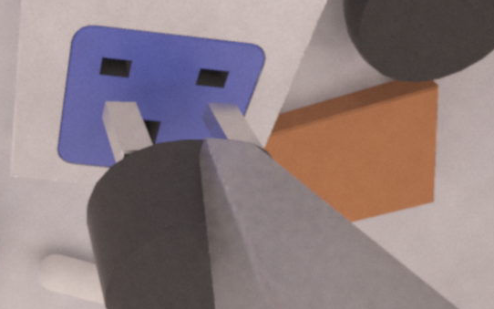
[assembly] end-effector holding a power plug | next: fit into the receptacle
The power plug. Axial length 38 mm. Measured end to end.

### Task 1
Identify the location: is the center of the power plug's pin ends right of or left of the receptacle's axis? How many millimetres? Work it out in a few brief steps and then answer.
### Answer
Leading end at [158, 143], receptacle at [155, 108]
Gap along the axis ≈ 10.3 mm
Pushed straight in, it lands at [152, 117]
Its miss has a component of 4.4 px left
Scale that way ≈ 4.31 px/mm
Offset = 4.4 / 4.31 = 1.0 mm
So: left, 1.0 mm
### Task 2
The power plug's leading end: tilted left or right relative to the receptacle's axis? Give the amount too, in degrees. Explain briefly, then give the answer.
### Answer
Leading end at [158, 143]
30 mm back along its center line: [204, 253]
If it were straight, that would be at [181, 245]
The difference has a component of 21.2 px right
At about 5.78 px/mm, that's 21.2 / 5.78 = 3.7 mm
Its rear end leans asin(3.7 / 30) = 7° that way, so its leading end points left
So: left, 7°
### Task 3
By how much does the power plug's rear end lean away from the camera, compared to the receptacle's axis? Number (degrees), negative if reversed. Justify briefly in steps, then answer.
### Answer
If it were straight, the power plug would be seen about 37° from end-on
It's seen about 45° from end-on
Its rear end leans 45 - 37 = 8° farther from the camera, so its leading end points closer to the camera
So: 8
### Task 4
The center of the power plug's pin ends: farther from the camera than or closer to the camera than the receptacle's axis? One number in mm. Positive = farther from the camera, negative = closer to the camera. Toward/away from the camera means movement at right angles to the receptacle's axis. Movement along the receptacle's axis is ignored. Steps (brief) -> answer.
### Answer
Leading end at [158, 143], receptacle at [155, 108]
Gap along the axis ≈ 10.3 mm
Pushed straight in, it lands at [152, 117]
Its miss has a component of 7.7 px farther from the camera
Scale that way ≈ 3.52 px/mm
Offset = 7.7 / 3.52 = 2.2 mm
So: 2.2
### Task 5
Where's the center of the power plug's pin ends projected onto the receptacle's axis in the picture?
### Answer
[161, 134]
